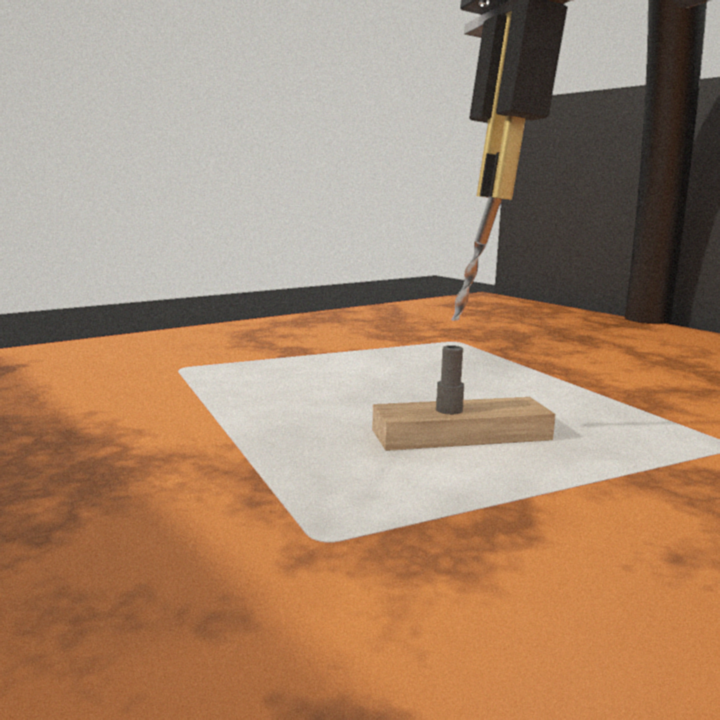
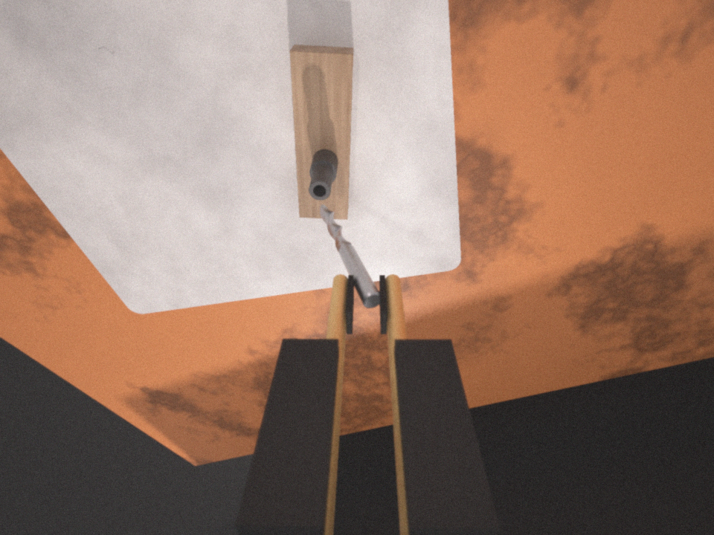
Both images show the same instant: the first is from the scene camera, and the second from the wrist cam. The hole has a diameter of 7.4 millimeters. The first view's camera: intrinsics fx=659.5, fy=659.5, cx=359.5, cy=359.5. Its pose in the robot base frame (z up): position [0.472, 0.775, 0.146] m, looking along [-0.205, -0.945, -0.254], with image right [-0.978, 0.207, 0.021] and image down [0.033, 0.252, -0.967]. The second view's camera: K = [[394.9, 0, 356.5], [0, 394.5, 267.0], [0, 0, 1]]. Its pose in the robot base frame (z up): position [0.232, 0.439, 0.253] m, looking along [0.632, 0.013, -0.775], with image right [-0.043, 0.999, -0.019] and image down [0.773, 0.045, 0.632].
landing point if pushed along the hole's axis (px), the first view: (453, 349)
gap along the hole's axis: 18 mm
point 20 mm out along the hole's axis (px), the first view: (454, 313)
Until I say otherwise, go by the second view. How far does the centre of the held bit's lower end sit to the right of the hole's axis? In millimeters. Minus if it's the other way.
5
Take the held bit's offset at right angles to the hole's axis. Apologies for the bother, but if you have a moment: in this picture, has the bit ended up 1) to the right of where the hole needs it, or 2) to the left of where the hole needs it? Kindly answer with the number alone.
1
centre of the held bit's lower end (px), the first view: (455, 319)
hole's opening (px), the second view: (319, 191)
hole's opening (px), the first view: (452, 347)
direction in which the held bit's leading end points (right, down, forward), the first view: [-0.22, 0.85, 0.47]
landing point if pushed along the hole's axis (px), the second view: (327, 193)
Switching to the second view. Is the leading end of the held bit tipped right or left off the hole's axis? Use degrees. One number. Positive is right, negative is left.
-14
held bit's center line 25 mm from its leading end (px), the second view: (335, 229)
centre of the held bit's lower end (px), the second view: (325, 209)
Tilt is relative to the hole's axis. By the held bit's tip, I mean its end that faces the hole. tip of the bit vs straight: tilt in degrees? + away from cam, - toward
+11°
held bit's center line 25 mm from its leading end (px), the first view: (468, 279)
